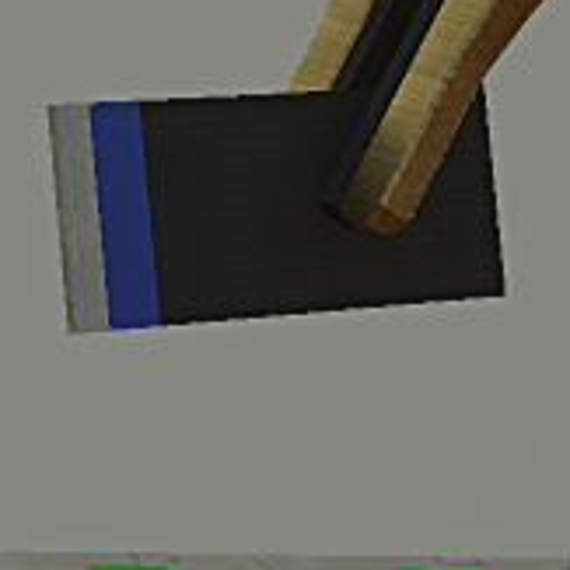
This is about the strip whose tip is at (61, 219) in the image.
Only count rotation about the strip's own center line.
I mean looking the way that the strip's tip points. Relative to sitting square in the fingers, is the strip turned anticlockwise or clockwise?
Clockwise
